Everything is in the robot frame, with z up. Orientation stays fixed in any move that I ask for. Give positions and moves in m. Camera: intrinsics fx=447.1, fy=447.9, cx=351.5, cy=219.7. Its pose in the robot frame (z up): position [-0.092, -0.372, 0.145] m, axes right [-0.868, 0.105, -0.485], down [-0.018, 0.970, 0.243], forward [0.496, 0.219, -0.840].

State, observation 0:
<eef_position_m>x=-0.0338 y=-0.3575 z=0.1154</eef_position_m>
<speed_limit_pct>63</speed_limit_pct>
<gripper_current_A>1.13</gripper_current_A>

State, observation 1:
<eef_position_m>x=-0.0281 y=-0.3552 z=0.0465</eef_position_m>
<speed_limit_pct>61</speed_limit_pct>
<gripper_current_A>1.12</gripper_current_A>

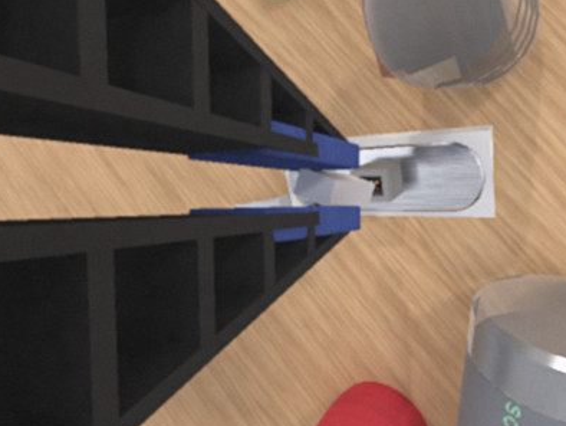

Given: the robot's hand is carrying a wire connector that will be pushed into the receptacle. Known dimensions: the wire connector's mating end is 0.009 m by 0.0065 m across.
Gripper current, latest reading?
1.12 A
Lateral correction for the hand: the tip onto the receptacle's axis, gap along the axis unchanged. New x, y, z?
x=-0.0249 y=-0.3526 z=0.0463
